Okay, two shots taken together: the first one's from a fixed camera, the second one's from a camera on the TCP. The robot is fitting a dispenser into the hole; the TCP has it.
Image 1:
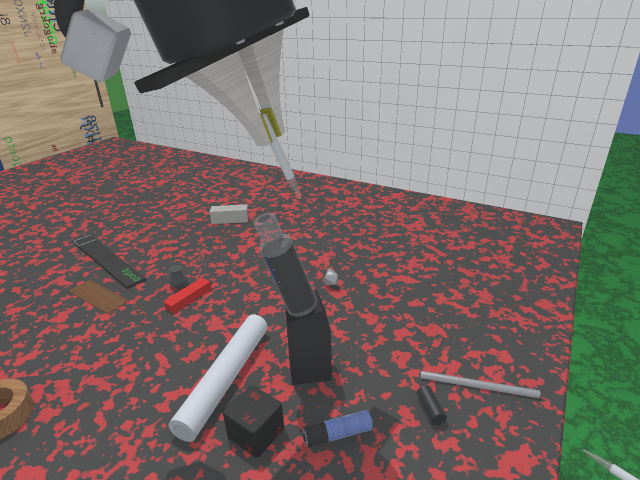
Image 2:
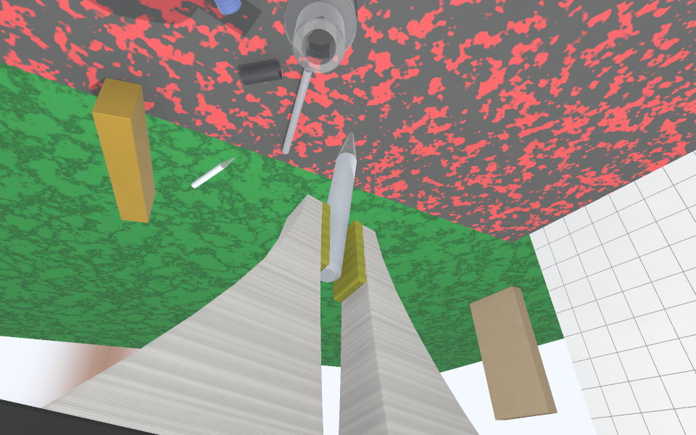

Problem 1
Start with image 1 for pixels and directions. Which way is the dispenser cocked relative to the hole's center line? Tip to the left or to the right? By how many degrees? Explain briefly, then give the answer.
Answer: Tip at (300,198)
30 mm back along its center line: (283,163)
If it were straight, that would be at (285,160)
The difference has a component of 3.2 px to the left
At about 1.49 px/mm, that's 3.2 / 1.49 = 2.1 mm
Its back end leans asin(2.1 / 30) = 4° that way, so its tip points to the right
Answer: 4° right
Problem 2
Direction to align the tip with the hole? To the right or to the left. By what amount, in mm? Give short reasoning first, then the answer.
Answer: Tip at (300,198), hole at (263,218)
Gap along the axis ≈ 1.6 mm
Pushed straight in, it lands at (301,200)
Its miss has a component of 41.3 px to the right
Scale that way ≈ 1.43 px/mm
Offset = 41.3 / 1.43 = 28.9 mm
Answer: 28.9 mm left
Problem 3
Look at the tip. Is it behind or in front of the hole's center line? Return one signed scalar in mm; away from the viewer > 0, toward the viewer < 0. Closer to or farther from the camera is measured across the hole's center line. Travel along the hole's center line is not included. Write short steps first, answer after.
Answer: Image 1: tip at (300,198), hole at (263,218)
Image 2: tip at (351,133), hole at (318,47)
Let g be the gap along the axis, d the offset away from image 1's camera, and s the offset to the right in image 1
s ≈ 29.0 mm
In image 1 it looks 2.7 mm out along the axis: 0.91 g + 0.42 d - 0.02 s = 2.7
In image 2 it looks 13.3 mm across the axis (right is positive): 0.95 d + 0.31 s = 13.3
Solving: g = 1.5 mm, d = 4.5 mm
Answer: +4.5
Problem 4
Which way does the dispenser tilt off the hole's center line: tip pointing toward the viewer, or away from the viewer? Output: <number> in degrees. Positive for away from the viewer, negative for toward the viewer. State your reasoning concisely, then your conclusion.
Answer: If it were straight, the dispenser would be seen about 66° from end-on
It's seen about 60° from end-on
Its back end leans 66 - 60 = 6° toward the viewer, so its tip points away from the viewer
Answer: +6
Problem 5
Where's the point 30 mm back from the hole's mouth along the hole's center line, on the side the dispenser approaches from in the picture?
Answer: (247,180)
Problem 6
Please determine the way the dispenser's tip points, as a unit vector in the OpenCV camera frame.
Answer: [0.34, 0.73, 0.59]
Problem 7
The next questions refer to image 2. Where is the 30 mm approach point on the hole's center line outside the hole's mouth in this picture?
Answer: (315,90)
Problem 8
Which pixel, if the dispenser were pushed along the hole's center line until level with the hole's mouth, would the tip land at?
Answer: (351,131)
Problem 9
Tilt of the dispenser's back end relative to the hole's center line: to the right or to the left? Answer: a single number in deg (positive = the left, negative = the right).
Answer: +7
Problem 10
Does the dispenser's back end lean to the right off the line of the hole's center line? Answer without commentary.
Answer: no
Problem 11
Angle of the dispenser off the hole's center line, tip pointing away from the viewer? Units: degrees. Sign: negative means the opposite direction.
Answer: +3
